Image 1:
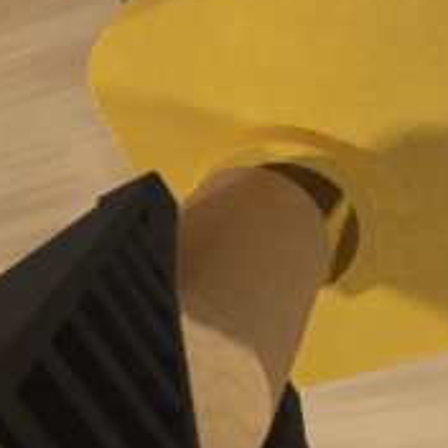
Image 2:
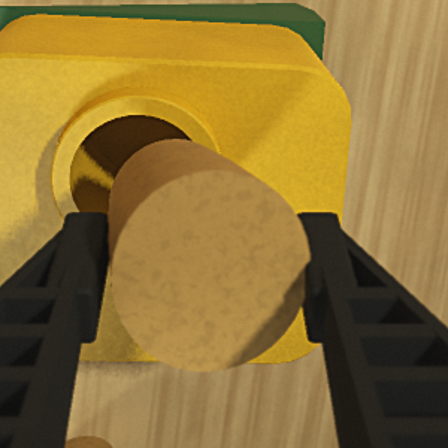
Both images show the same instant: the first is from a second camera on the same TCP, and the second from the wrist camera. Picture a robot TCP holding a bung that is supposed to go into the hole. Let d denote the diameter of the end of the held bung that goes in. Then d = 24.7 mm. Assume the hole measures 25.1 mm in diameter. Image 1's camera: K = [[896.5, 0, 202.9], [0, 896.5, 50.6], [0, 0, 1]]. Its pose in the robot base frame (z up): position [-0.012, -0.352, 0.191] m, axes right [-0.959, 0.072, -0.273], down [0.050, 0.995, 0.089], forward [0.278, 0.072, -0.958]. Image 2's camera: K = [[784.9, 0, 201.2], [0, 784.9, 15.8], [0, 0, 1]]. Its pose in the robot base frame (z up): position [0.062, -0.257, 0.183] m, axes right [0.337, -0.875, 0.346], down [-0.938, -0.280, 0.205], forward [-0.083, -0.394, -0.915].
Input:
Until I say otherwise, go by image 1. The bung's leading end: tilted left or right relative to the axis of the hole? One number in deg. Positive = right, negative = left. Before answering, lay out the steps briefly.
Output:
Leading end at (256, 234)
20 mm back along its center line: (208, 310)
If it were straight, that would be at (241, 320)
The difference has a component of 34.6 px left
At about 7.78 px/mm, that's 34.6 / 7.78 = 4.4 mm
Its tail end leans asin(4.4 / 20) = 13° that way, so its leading end points right
Answer: 13
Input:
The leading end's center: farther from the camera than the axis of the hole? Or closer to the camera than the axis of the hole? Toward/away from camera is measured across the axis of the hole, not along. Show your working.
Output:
Image 1: leading end at (256, 234), hole at (280, 231)
Image 2: leading end at (173, 203), hole at (137, 179)
Let g be the gap along the axis, d the offset away from image 1's camera, and s the offset to the right in image 1
s ≈ -3.6 mm
In image 1 it looks 1.0 mm out along the axis: 0.54 g + 0.84 d + 0.02 s = 1.0
In image 2 it looks 3.7 mm out along the axis: 0.4 g - 0.46 d + 0.8 s = 3.7
Solving: g = 10.3 mm, d = -5.3 mm
Answer: closer
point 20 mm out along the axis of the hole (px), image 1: (270, 309)
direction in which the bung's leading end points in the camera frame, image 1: [0.37, -0.31, 0.88]
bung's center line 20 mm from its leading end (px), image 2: (193, 237)
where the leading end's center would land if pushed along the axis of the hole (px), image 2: (172, 179)
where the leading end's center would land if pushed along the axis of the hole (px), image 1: (263, 198)
